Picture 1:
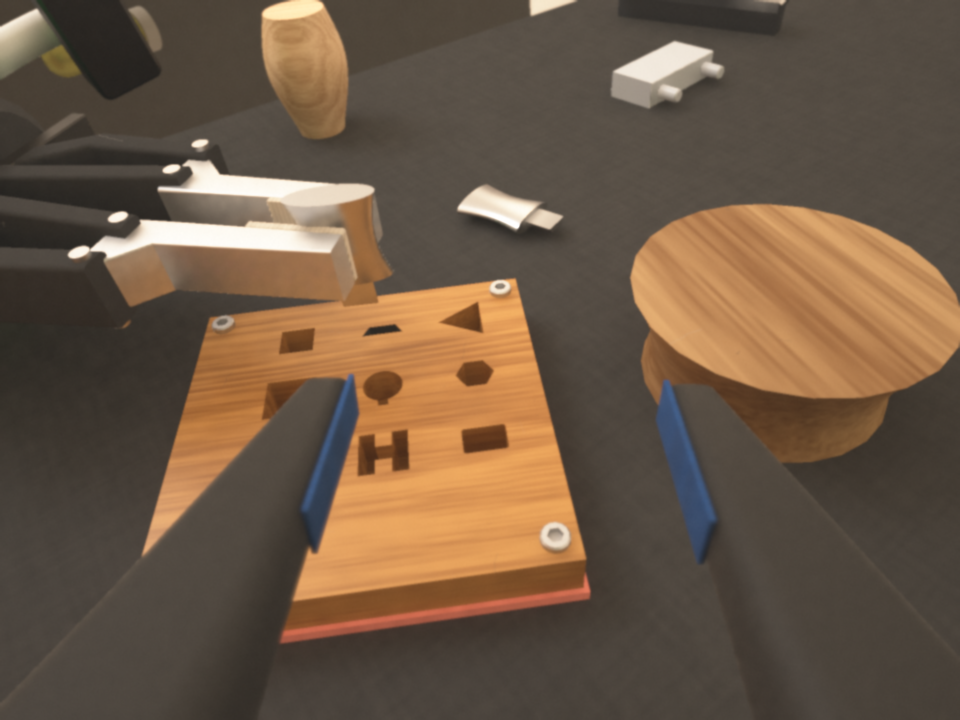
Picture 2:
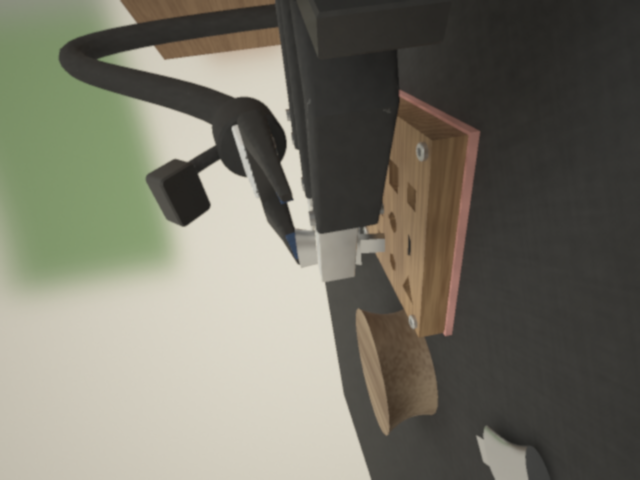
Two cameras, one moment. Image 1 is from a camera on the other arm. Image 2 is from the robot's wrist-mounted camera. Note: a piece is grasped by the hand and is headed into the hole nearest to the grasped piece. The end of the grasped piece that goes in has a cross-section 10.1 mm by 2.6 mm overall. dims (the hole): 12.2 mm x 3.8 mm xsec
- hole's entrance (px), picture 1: [382, 329]
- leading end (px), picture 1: [361, 301]
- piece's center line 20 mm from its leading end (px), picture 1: [345, 252]
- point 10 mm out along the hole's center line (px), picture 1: [376, 304]
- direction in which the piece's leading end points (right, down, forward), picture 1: [0.06, 0.57, 0.82]
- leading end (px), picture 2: [384, 243]
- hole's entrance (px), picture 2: [409, 246]
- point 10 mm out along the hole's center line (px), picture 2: [388, 250]
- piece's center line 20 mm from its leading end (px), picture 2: [340, 246]
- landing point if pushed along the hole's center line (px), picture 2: [409, 239]
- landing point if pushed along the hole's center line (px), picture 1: [369, 331]
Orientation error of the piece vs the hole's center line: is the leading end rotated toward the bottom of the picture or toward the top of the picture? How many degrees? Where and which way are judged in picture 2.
7 deg down
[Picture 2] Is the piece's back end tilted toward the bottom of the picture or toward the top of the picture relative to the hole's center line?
up
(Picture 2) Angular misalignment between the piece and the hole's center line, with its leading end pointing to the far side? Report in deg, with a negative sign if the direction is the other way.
-9
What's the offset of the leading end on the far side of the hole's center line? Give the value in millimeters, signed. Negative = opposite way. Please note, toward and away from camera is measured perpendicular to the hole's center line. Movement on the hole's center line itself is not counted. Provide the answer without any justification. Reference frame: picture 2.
-2.2
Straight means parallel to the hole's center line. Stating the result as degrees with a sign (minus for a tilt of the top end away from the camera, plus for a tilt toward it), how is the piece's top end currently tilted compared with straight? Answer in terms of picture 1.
+11°
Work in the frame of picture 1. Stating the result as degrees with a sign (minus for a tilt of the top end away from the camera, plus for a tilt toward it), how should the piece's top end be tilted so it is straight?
-11°
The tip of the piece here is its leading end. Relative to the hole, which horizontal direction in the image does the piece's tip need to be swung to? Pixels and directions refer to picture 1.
Left
